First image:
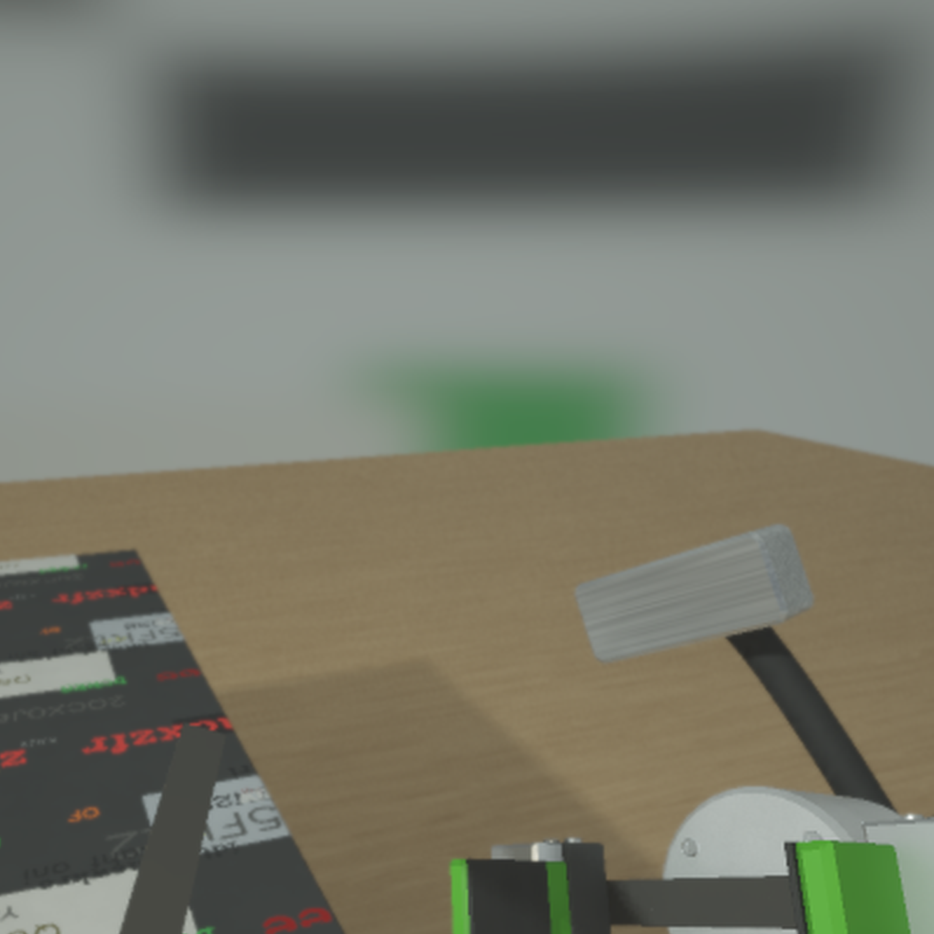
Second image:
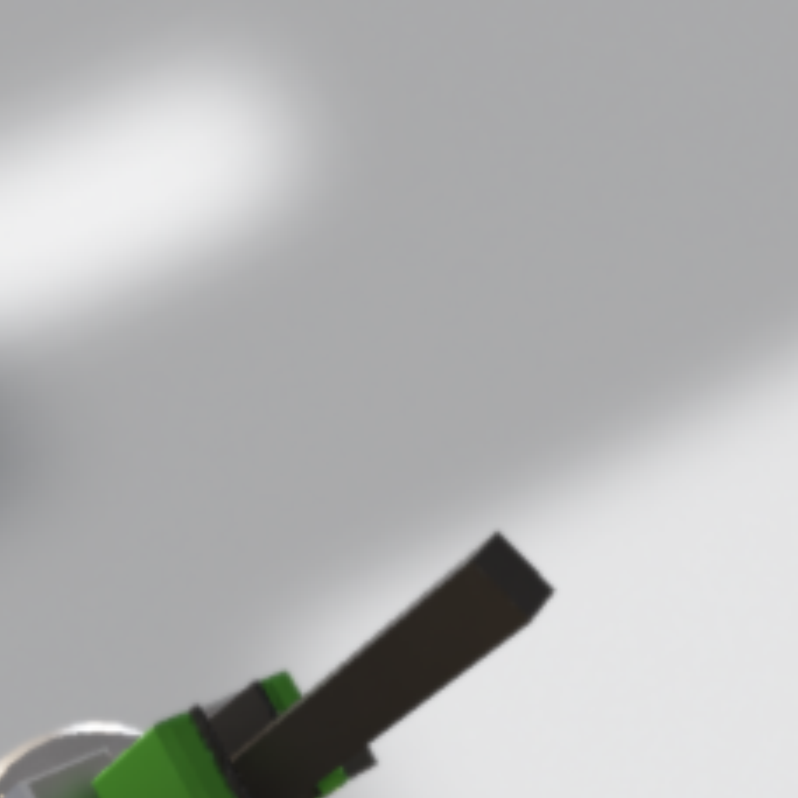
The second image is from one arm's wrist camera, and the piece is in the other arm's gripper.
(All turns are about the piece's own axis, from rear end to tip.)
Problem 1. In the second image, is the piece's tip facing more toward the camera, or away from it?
toward
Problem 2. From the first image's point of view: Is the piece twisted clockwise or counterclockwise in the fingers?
clockwise
